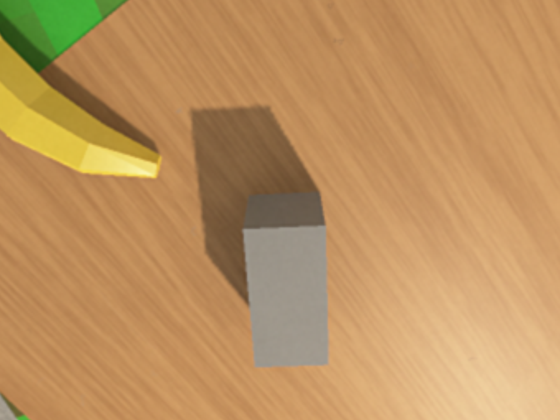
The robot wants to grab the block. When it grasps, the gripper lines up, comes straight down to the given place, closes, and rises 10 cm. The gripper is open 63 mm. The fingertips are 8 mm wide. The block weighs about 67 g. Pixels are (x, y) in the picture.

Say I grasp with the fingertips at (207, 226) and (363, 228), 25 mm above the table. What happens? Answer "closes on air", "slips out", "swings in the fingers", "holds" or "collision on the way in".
holds
